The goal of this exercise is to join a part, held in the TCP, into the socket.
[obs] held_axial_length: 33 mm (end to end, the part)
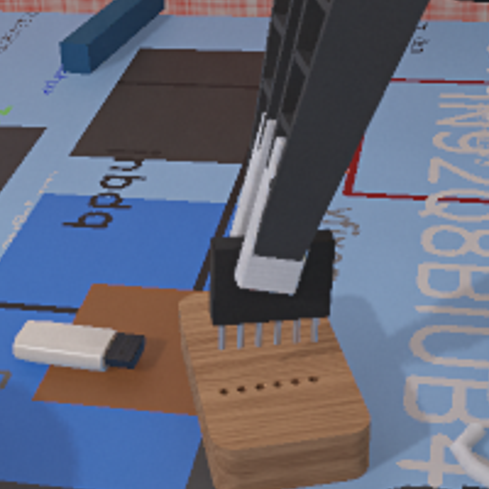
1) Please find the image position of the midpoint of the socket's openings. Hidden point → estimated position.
[269, 384]
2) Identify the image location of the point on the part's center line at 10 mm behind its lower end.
[269, 313]
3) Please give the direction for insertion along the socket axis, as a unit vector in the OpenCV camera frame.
[0.06, 0.82, 0.57]
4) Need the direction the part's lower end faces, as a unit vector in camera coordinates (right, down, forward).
[0.00, 0.81, 0.58]
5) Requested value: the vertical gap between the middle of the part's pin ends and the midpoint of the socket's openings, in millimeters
14.1
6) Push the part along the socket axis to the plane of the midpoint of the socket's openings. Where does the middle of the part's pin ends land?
[269, 385]
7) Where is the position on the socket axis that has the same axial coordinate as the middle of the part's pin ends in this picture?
[268, 343]
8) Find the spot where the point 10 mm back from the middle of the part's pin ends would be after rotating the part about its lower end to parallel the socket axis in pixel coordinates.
[267, 313]
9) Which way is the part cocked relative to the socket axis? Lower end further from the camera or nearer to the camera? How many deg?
0.5° further
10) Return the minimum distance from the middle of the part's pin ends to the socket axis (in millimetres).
0.0
